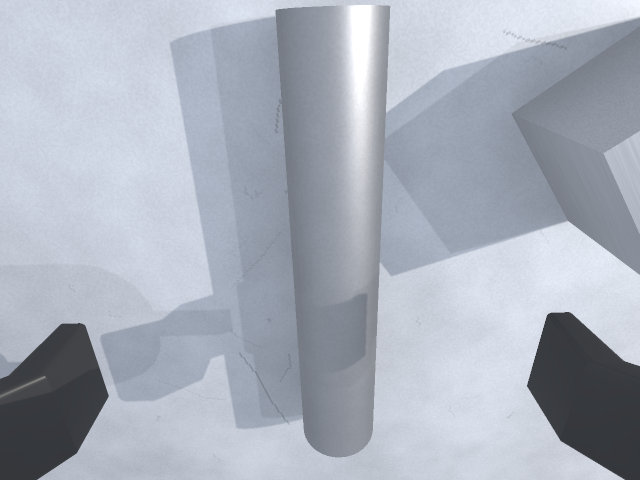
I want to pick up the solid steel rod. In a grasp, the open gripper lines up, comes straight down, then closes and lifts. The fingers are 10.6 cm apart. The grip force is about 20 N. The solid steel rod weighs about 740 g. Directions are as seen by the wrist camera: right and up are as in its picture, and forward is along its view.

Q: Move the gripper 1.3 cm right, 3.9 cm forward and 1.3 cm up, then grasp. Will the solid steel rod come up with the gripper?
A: Yes

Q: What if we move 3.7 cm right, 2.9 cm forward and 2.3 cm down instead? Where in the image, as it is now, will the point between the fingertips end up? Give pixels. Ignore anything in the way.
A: [436, 403]

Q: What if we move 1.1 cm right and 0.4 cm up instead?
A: [365, 341]

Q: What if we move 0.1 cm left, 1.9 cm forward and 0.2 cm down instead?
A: [315, 344]

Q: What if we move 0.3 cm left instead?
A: [305, 357]
